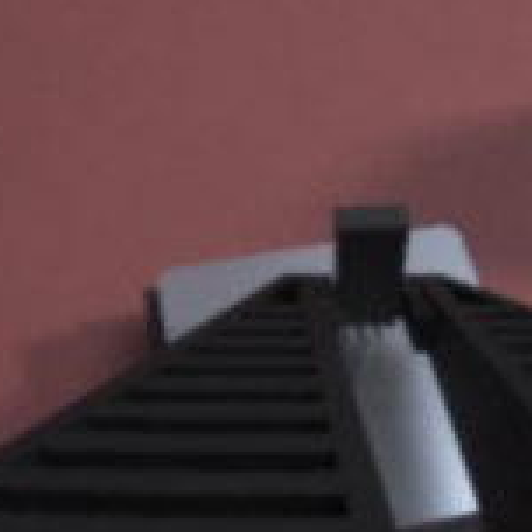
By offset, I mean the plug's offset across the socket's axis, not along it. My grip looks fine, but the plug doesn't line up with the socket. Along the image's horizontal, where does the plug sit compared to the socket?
To the left of it.
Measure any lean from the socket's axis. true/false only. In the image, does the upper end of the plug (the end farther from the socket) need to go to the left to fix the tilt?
false
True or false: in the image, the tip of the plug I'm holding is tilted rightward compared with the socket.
True
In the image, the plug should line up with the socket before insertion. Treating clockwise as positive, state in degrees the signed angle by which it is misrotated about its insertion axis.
+11°
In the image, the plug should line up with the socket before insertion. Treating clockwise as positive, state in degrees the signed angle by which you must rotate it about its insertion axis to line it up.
-11°
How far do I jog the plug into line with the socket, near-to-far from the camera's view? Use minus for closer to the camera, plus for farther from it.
+2.3 mm
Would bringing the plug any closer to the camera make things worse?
Yes
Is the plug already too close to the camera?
Yes
